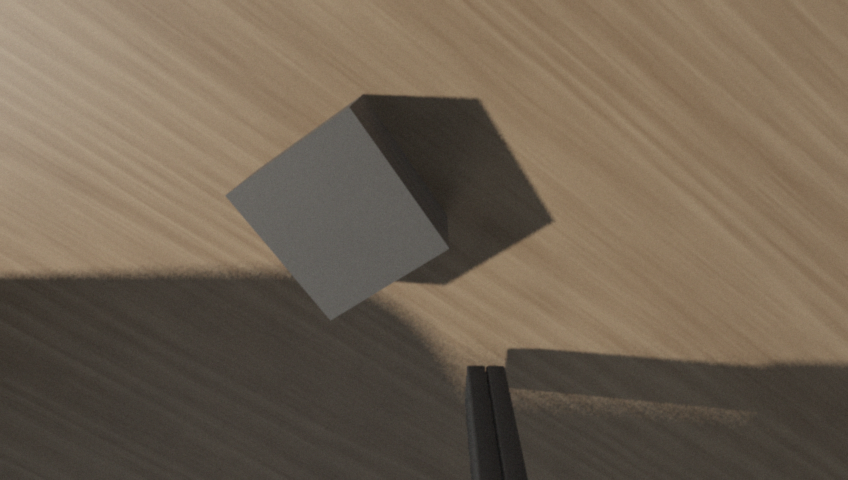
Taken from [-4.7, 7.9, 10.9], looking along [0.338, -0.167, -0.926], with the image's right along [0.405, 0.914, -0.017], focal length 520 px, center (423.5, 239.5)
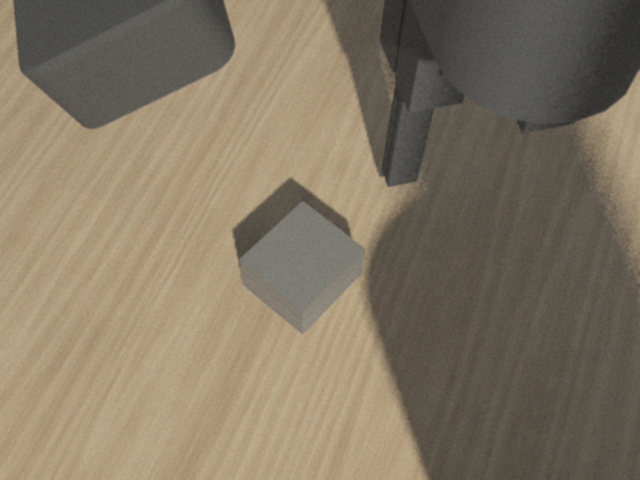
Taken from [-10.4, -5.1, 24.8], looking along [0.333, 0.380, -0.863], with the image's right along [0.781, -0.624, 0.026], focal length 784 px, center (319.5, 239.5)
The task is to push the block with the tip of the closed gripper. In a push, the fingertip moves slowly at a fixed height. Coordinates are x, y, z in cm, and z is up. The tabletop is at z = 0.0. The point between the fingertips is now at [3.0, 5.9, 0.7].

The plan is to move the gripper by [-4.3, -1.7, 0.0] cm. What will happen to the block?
It slides, and turns clockwise by about 30° (seen from above).

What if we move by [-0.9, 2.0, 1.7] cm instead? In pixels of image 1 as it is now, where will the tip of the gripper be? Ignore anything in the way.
[570, 371]

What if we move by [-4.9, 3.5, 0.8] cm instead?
[569, 143]

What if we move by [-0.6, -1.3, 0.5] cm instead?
[422, 395]
